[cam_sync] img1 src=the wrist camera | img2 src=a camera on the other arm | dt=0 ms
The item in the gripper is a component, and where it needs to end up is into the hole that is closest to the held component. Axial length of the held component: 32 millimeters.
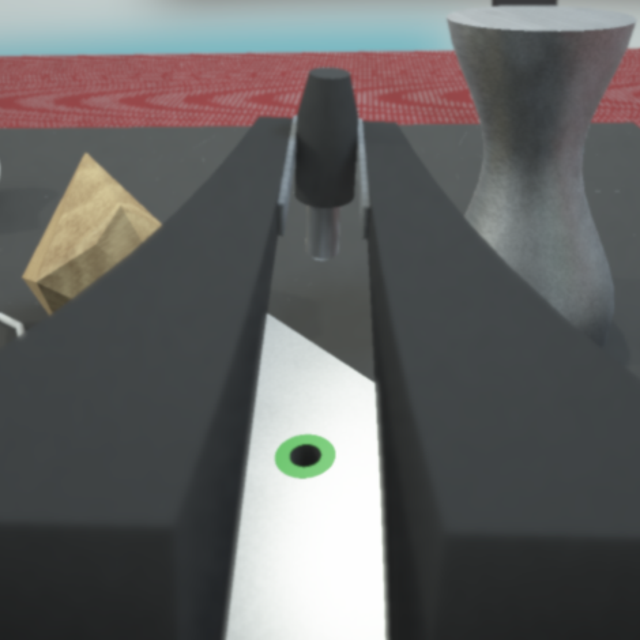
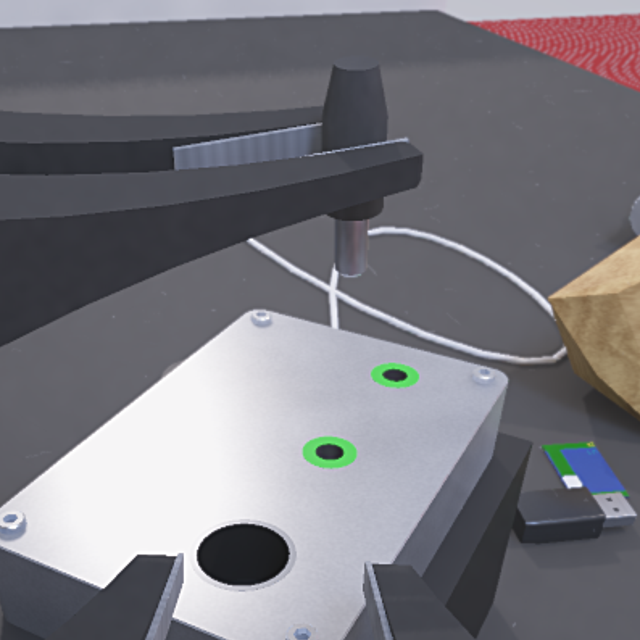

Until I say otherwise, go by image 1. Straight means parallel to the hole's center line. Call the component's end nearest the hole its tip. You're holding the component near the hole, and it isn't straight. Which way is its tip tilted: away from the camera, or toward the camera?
away

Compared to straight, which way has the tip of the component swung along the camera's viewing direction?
Away from the camera

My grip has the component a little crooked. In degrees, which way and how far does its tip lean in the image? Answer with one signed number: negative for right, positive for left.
3.5°

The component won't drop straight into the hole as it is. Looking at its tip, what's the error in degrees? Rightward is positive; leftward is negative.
-3.5°

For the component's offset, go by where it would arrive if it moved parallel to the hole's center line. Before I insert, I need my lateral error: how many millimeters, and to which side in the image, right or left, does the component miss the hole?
4.0 mm, right

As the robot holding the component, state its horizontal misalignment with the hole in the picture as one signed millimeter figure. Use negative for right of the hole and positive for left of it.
-4.0 mm
